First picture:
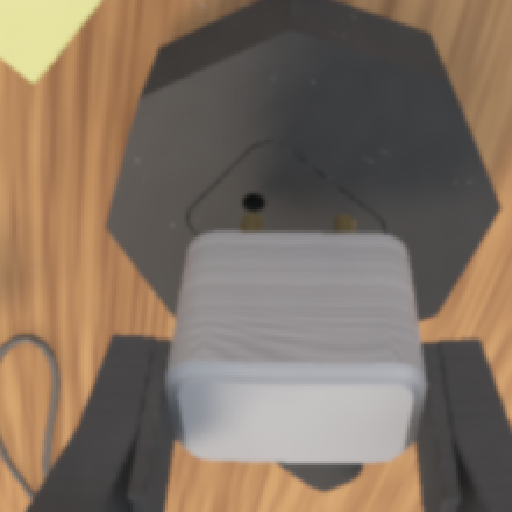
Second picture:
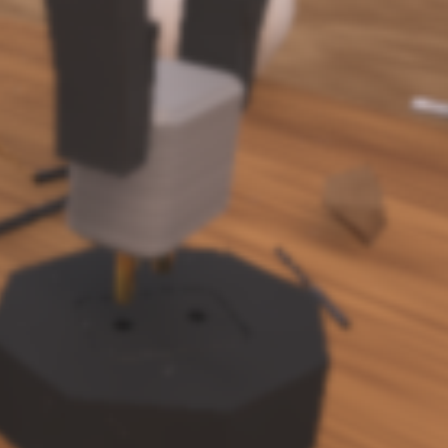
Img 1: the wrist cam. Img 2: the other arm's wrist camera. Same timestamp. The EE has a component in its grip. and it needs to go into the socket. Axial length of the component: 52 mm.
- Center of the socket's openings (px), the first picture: (286, 226)
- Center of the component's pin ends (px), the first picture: (297, 220)
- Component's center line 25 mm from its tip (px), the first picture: (296, 306)
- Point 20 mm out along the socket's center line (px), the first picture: (286, 286)
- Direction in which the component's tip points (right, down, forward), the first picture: [0.01, -0.54, 0.84]
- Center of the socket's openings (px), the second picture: (160, 320)
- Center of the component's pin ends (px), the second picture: (143, 286)
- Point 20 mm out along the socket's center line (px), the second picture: (165, 245)
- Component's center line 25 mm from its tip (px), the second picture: (153, 192)
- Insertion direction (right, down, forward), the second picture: [-0.05, 0.90, 0.44]
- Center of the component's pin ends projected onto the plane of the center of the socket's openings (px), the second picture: (142, 309)
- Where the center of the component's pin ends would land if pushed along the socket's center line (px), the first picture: (297, 202)
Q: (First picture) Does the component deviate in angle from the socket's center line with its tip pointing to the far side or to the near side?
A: Near side
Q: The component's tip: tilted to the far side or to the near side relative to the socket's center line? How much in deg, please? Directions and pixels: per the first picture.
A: 3° to the near side
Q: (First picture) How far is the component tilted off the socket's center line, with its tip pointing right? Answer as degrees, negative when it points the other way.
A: +1
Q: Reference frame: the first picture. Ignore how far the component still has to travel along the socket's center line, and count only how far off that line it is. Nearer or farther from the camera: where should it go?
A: farther
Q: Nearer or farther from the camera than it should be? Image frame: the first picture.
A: nearer
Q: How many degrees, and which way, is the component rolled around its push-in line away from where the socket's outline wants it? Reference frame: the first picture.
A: 41° counterclockwise.
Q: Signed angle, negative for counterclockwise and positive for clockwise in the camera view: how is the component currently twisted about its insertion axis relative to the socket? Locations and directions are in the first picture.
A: -41°
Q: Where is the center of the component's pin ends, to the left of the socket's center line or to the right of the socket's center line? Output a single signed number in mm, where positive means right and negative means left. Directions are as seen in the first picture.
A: +2.4
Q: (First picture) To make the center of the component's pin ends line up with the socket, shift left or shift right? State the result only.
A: Left
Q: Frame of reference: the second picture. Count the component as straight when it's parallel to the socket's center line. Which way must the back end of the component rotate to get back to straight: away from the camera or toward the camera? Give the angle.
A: Away from the camera, 2°
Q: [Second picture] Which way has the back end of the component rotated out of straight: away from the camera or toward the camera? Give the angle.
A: Toward the camera, 2°
